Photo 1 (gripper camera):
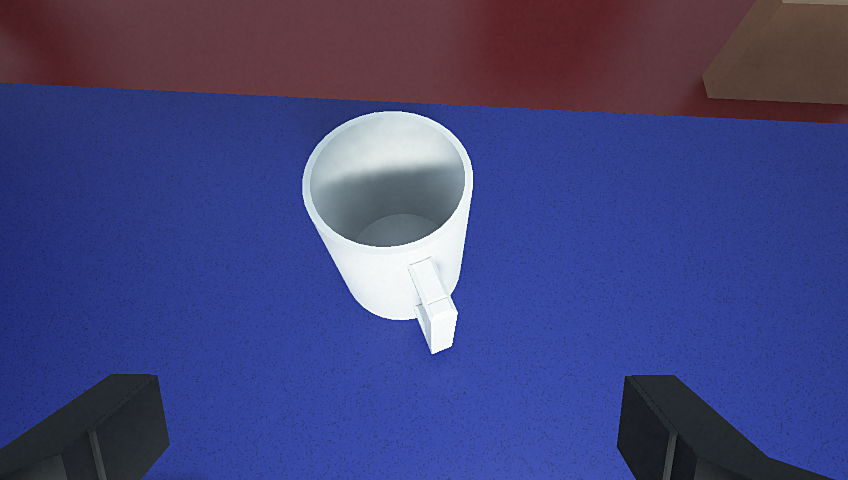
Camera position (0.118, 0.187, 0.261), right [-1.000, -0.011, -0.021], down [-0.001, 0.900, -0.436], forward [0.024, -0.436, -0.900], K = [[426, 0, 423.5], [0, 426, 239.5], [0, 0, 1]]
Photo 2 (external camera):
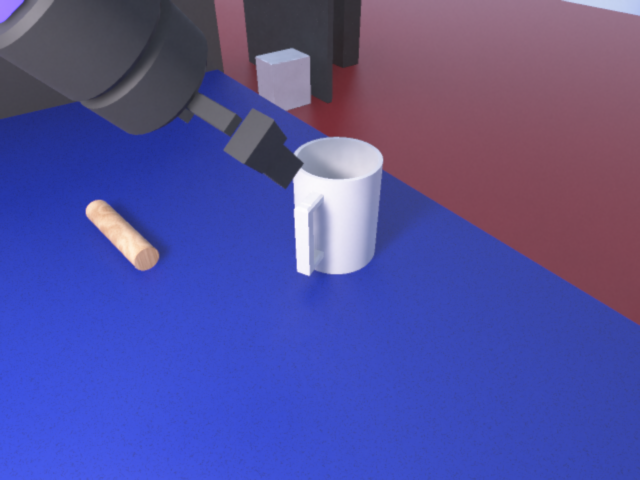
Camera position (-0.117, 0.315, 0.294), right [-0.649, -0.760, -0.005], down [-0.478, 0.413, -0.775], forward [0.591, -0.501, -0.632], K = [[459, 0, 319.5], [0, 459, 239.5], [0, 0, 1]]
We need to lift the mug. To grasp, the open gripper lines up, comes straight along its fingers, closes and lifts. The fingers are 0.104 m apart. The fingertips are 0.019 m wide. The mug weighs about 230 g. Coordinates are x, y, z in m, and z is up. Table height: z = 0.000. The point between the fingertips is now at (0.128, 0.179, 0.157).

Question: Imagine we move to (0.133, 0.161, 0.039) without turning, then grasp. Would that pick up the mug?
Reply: No
